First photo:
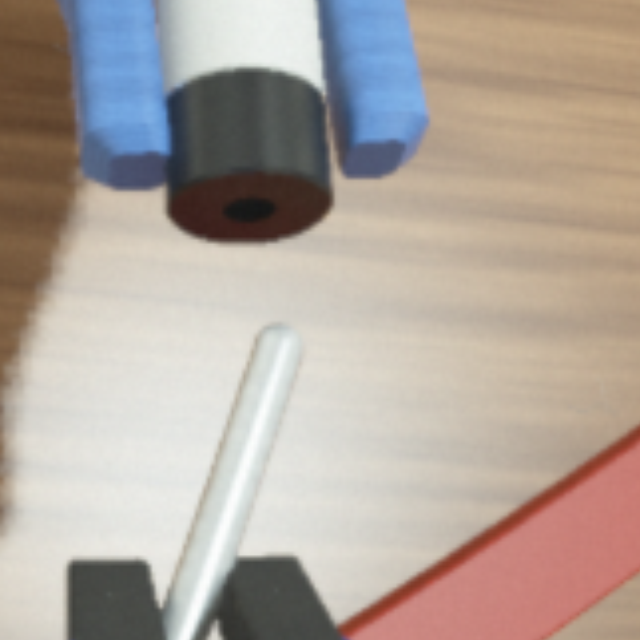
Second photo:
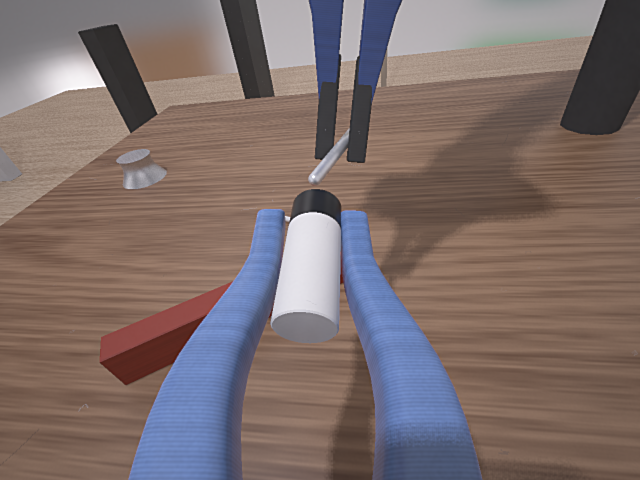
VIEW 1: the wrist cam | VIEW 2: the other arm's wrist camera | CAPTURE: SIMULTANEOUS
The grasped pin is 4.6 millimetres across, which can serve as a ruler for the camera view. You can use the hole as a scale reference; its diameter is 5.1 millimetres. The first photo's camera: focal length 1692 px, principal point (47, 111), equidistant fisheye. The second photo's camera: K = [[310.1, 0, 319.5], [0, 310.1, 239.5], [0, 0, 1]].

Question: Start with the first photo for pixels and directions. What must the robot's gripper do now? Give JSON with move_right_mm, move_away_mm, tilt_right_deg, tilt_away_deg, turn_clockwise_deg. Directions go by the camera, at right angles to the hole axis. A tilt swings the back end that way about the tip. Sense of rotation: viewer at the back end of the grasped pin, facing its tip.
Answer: {"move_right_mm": -2.6, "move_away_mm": 0.3, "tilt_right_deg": 20, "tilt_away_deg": 2, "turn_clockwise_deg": 0}
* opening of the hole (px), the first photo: (250, 210)
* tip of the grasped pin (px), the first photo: (286, 326)
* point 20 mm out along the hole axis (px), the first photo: (262, 414)
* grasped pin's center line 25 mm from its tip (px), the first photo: (197, 587)
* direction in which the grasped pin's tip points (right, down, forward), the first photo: [0.35, -0.82, 0.46]
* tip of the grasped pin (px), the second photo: (312, 182)
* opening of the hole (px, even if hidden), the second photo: (317, 207)
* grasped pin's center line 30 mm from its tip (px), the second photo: (343, 144)
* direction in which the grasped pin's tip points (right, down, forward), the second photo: [-0.40, 0.64, -0.65]
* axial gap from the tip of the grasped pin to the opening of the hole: 11.9 mm
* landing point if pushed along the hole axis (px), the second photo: (309, 205)
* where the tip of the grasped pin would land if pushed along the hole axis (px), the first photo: (278, 206)
